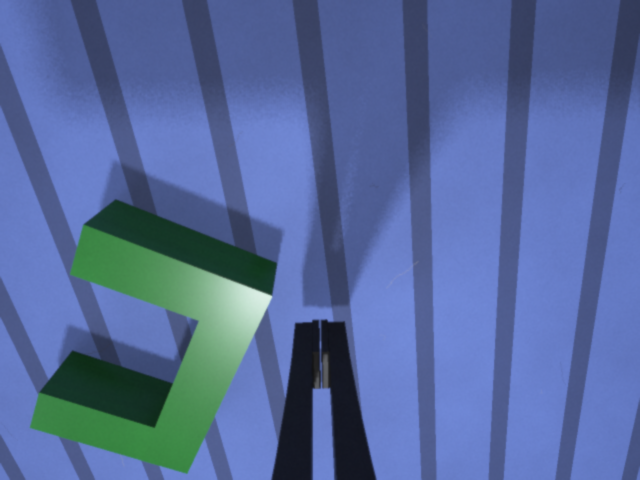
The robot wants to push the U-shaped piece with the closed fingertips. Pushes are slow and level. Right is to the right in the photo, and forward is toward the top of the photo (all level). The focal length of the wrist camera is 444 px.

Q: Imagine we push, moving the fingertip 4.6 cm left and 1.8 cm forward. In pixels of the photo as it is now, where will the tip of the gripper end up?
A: [156, 283]

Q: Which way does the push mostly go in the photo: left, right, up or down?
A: left

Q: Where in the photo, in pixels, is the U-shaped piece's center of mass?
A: [170, 351]

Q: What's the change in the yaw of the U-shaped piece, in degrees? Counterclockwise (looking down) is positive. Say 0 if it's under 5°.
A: 37

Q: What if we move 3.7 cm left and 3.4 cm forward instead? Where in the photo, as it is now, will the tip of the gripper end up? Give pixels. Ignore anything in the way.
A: [179, 232]

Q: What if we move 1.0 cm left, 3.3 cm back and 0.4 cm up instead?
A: [287, 430]
